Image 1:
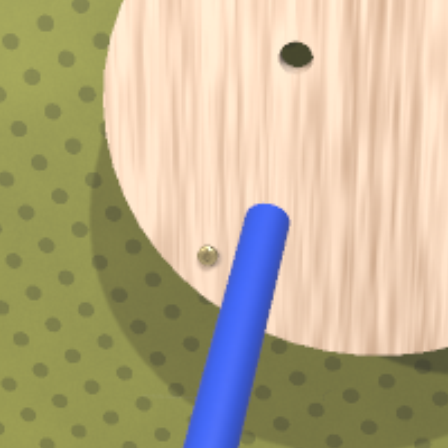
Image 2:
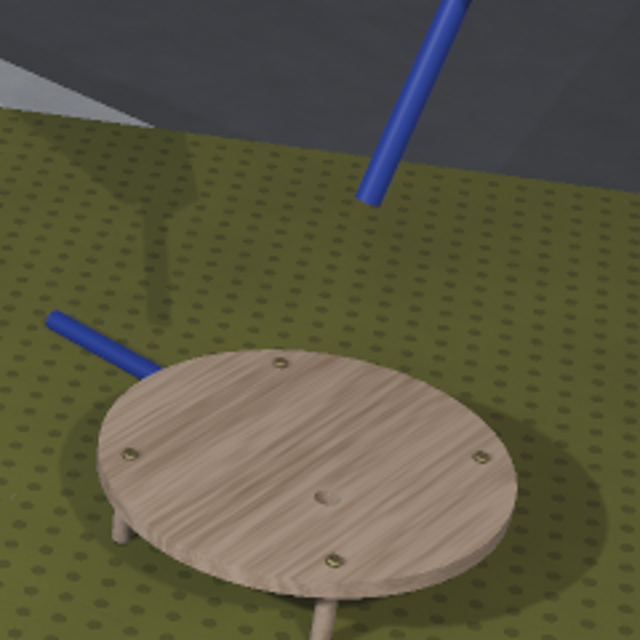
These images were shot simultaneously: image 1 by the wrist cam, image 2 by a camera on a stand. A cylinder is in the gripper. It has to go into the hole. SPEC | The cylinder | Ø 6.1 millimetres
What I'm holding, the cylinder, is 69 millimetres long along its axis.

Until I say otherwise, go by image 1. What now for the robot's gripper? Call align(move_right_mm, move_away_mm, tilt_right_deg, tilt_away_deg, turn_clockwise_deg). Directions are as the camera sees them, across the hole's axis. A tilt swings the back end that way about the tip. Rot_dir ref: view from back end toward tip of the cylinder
align(-1.0, 2.1, 1, -21, 0)
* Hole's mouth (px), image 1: (295, 58)
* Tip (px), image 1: (267, 220)
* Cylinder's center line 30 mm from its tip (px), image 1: (224, 393)
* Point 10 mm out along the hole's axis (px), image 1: (292, 73)
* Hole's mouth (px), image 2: (327, 497)
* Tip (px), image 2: (367, 200)
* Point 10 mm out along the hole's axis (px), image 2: (332, 464)
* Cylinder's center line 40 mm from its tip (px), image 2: (442, 32)
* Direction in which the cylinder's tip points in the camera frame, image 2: [-0.31, 0.85, 0.41]
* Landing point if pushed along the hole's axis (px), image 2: (318, 498)
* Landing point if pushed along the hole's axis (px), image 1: (303, 48)
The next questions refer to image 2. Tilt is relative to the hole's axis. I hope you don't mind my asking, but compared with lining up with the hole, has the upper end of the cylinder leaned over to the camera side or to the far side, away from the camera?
Far side
